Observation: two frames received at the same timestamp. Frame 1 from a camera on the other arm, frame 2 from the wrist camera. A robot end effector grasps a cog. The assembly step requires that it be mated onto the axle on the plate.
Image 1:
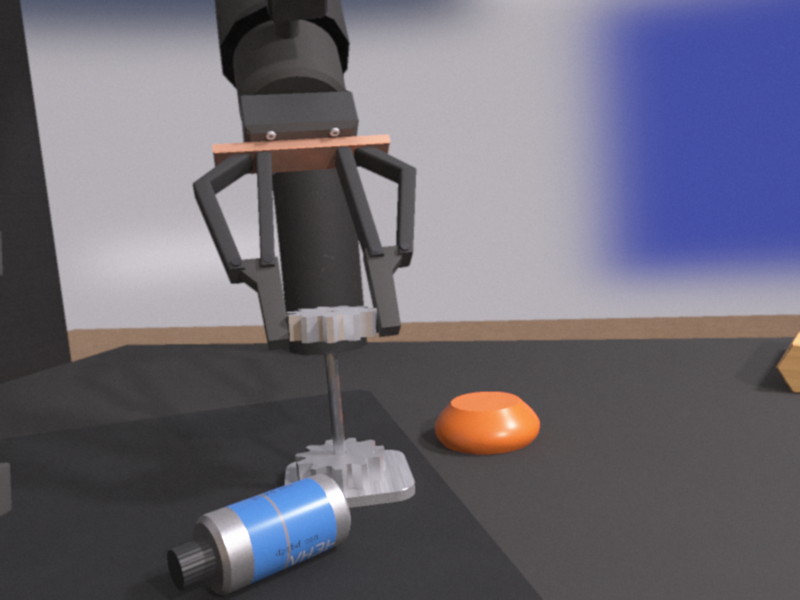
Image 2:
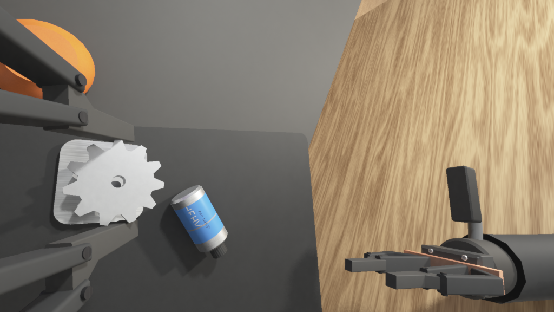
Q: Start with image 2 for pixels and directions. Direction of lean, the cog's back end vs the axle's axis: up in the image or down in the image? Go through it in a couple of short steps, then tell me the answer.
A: Leading end at (116, 182)
10 mm back along its center line: (118, 181)
If it were straight, that would be at (118, 182)
The difference has a component of 0.7 px up in the image
At about 1.95 px/mm, that's 0.7 / 1.95 = 0.4 mm
Its back end leans asin(0.4 / 10) = 2° that way, so its leading end points down in the image
So: Up

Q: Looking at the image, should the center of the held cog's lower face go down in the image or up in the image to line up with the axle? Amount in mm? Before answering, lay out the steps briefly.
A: Leading end at (116, 182), axle at (115, 185)
Gap along the axis ≈ 8.2 mm
Pushed straight on, it lands at (115, 182)
Its miss has a component of 3.3 px up in the image
Scale that way ≈ 1.76 px/mm
Offset = 3.3 / 1.76 = 1.9 mm
So: Down, 1.9 mm

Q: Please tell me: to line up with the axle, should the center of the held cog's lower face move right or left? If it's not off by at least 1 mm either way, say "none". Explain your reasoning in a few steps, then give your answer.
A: Leading end at (116, 182), axle at (115, 185)
Gap along the axis ≈ 8.2 mm
Pushed straight on, it lands at (115, 182)
Its miss has a component of 0.3 px left
Scale that way ≈ 2.06 px/mm
Offset = 0.3 / 2.06 = 0.1 mm
So: none
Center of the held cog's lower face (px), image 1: (332, 335)
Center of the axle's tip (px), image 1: (330, 352)
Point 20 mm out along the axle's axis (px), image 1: (326, 311)
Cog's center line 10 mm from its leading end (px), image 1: (331, 314)
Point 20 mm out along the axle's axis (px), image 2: (119, 186)
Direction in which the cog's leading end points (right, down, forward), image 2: [-0.59, 0.13, 0.80]
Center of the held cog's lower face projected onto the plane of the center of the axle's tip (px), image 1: (334, 352)

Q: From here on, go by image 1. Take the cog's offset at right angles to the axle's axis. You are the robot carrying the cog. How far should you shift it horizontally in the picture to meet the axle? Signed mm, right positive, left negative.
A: -1.9 mm
